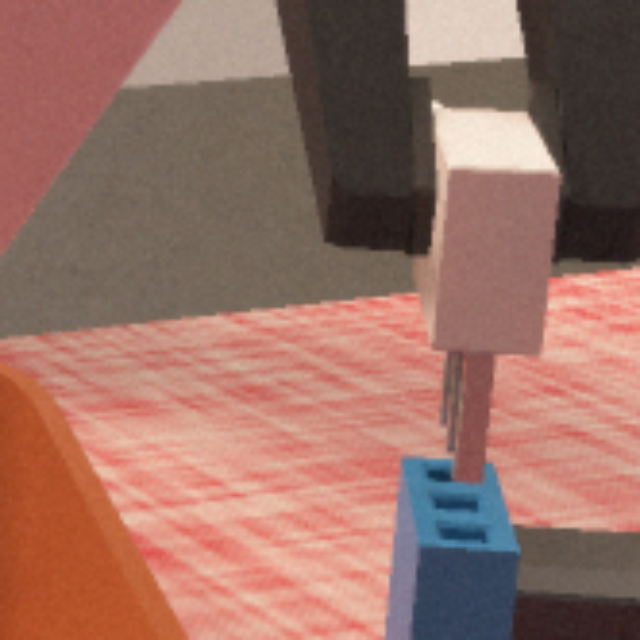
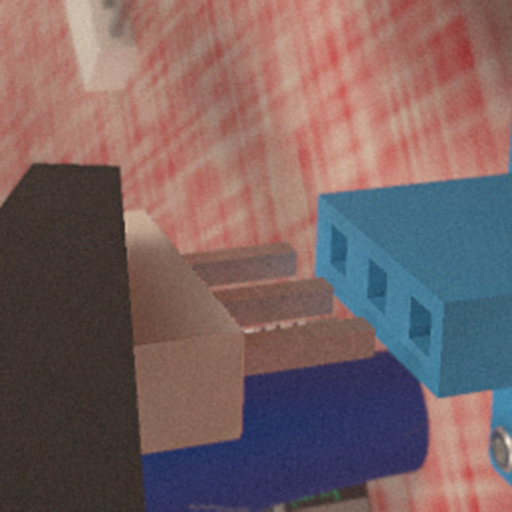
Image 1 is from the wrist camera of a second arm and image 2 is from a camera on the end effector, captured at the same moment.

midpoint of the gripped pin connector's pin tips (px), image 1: [459, 450]
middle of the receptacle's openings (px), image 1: [457, 501]
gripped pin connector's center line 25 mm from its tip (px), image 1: [486, 183]
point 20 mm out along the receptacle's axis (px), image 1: [479, 291]
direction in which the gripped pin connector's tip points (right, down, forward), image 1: [0.00, 0.96, 0.29]
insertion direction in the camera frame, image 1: [0.00, 0.96, 0.29]
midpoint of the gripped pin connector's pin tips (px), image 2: [327, 295]
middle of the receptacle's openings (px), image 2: [373, 288]
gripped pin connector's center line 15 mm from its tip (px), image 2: [167, 316]
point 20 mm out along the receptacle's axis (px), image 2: [162, 316]
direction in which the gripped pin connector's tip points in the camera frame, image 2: [0.95, -0.04, 0.32]
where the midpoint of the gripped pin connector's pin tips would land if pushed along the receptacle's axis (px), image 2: [376, 288]
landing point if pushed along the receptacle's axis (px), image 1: [454, 499]

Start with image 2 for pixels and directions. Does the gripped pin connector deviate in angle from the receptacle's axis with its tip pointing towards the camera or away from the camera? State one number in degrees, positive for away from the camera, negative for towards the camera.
0

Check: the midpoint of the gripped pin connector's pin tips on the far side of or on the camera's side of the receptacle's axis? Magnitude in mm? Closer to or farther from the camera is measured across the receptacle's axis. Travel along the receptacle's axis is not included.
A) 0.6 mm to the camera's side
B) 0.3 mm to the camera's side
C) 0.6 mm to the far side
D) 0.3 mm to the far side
A

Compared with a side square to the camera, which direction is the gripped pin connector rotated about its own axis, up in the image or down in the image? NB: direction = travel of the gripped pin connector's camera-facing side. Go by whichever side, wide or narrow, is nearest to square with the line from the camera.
down
